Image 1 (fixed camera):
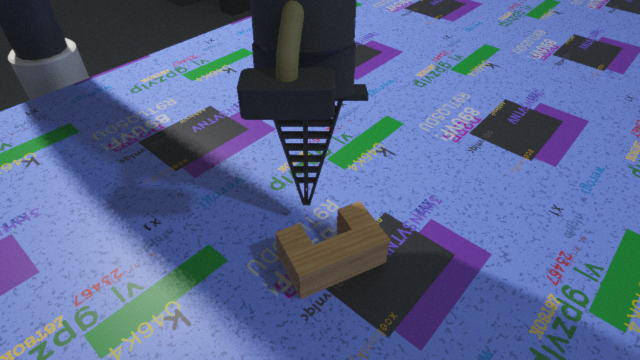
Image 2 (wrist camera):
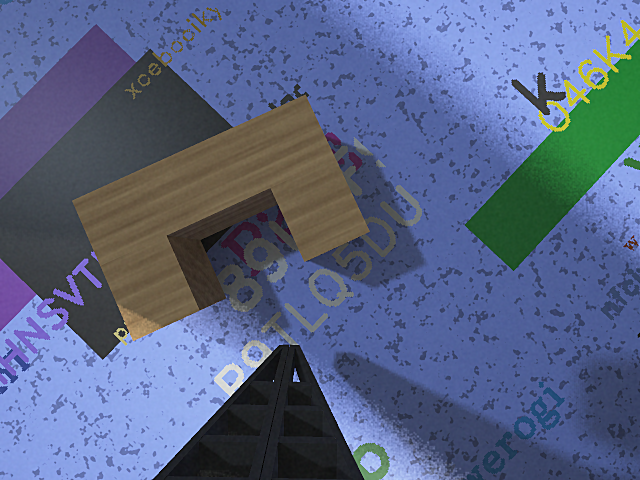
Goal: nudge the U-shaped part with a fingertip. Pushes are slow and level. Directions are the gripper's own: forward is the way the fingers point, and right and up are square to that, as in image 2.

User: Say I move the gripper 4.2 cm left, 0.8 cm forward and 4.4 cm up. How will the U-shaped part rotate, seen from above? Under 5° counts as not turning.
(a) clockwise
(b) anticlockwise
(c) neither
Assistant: a

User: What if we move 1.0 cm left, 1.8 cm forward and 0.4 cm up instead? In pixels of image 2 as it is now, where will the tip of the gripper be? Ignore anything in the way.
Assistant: [267, 321]

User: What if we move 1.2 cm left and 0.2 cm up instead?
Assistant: [252, 347]
